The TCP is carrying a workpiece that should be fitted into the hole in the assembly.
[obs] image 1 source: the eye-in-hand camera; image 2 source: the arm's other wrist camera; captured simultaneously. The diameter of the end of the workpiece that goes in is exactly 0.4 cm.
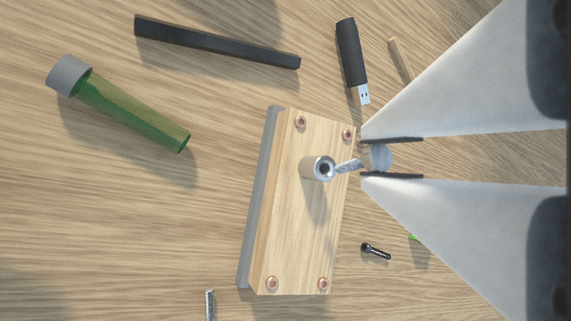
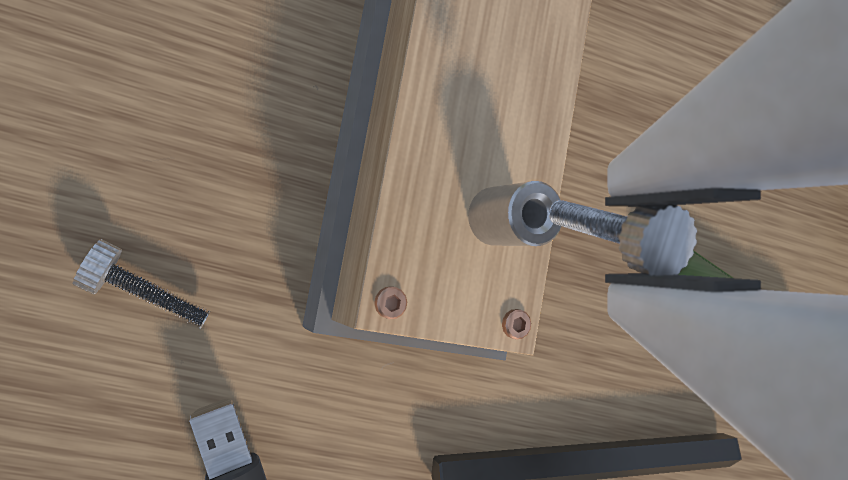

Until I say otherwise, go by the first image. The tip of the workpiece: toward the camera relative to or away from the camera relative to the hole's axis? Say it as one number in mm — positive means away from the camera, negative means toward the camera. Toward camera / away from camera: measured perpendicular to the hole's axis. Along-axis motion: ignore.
1.0
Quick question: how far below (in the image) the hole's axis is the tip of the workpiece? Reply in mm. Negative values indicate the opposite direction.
-0.1
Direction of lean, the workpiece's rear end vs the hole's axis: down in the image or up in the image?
Up
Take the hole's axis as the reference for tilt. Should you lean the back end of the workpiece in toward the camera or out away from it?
away
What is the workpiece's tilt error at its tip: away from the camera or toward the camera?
The tip is off by 3° away from the camera.
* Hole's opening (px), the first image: (326, 168)
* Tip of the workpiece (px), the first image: (338, 169)
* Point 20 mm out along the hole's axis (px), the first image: (357, 170)
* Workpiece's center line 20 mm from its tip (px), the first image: (373, 159)
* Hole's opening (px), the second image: (537, 213)
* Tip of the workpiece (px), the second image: (558, 212)
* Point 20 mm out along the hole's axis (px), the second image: (616, 208)
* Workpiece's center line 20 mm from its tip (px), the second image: (648, 237)
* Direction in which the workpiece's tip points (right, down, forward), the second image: [-0.42, -0.20, 0.88]
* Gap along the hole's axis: 7.5 mm
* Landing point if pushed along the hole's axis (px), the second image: (532, 213)
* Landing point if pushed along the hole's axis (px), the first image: (328, 168)
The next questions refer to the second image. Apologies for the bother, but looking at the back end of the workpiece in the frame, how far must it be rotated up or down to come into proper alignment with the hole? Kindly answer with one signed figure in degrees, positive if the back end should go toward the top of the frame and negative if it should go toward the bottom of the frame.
+12°
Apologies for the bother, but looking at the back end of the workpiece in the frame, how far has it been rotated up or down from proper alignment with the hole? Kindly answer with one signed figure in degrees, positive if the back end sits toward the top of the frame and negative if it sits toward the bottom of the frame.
-12°
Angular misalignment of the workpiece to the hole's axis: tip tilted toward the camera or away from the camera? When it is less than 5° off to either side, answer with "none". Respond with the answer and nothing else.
none
